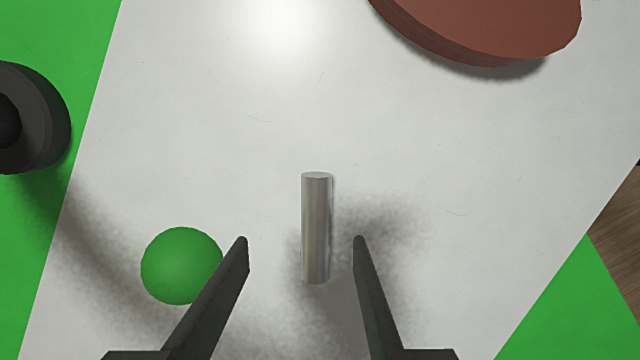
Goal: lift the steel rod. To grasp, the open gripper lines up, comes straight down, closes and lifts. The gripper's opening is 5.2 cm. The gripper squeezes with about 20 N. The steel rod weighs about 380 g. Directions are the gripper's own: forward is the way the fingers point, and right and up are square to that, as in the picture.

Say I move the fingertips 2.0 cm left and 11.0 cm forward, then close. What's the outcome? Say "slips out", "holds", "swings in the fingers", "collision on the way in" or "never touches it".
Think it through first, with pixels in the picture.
Open fingertips: (256, 196) and (315, 195)
Their height above the table: 0.4 cm
Way in: a finger hits the steel rod at (316, 191).
Answer: collision on the way in

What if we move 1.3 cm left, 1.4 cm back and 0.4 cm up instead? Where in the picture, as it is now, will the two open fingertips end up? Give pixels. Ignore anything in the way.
(211, 262) and (327, 261)

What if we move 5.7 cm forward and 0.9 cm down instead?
(269, 228) and (343, 227)
